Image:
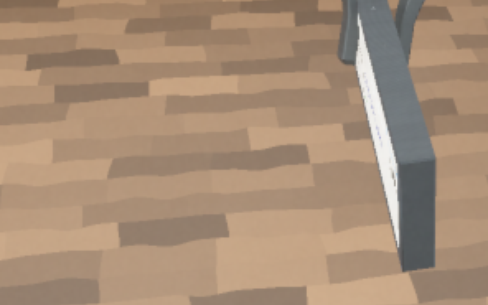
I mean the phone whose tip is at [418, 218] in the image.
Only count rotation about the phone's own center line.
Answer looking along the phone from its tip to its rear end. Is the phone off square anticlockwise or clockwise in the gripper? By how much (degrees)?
anticlockwise, 16.5 deg
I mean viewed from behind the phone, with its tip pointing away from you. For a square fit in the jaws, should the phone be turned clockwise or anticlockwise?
anticlockwise
